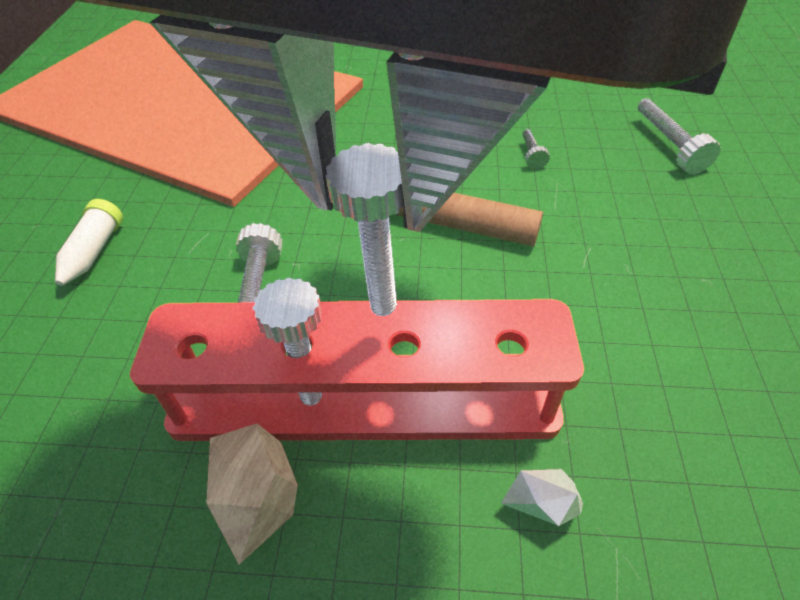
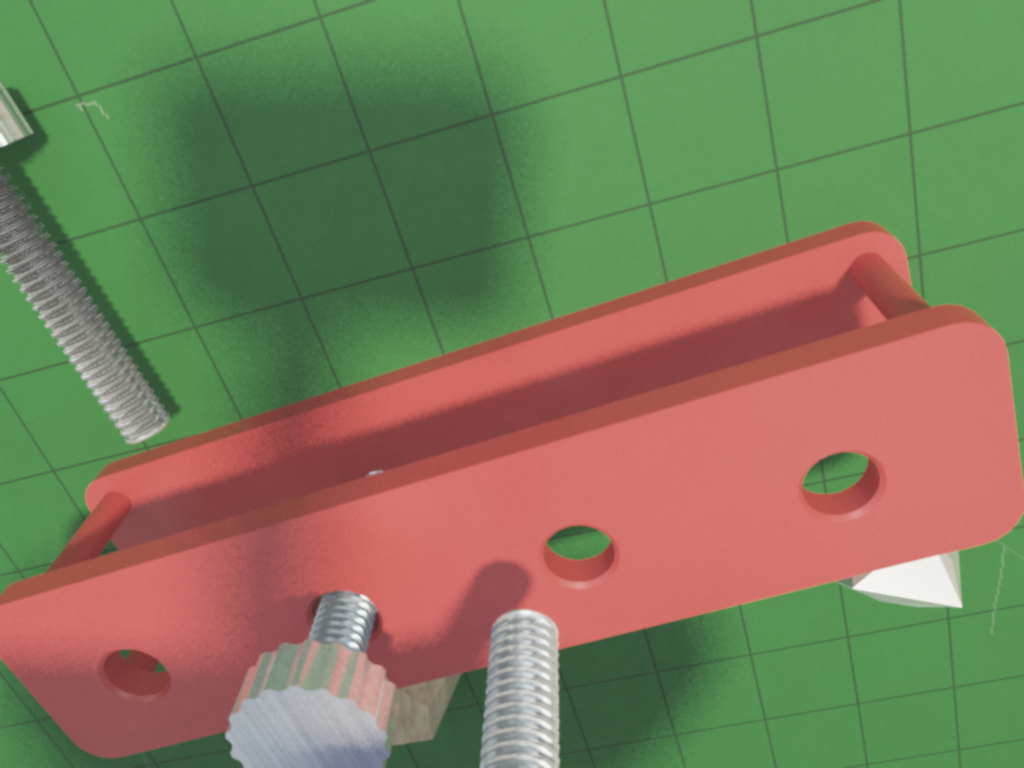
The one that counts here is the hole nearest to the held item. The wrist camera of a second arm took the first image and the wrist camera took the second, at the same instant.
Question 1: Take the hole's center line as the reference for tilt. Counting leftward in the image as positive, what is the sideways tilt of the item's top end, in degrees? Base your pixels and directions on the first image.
2°

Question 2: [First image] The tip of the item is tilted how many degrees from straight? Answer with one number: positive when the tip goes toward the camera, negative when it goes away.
-3°

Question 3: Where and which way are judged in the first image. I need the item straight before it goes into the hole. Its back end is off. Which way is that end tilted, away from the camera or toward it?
Toward the camera.

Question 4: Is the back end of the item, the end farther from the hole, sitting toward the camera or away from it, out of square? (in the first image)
Toward the camera

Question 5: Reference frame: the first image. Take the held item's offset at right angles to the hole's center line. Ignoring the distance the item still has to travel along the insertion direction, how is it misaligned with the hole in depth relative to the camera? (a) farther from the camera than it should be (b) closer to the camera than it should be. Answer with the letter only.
a

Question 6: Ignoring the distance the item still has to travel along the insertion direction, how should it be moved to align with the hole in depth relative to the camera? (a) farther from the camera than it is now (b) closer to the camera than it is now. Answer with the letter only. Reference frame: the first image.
b

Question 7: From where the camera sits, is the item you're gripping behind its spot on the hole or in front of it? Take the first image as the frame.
Behind

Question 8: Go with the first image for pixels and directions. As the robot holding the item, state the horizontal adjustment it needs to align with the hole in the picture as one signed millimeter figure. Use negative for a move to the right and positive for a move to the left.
-6 mm

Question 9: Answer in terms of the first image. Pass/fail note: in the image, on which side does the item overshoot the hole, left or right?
Left

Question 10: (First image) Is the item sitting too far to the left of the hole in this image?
Yes
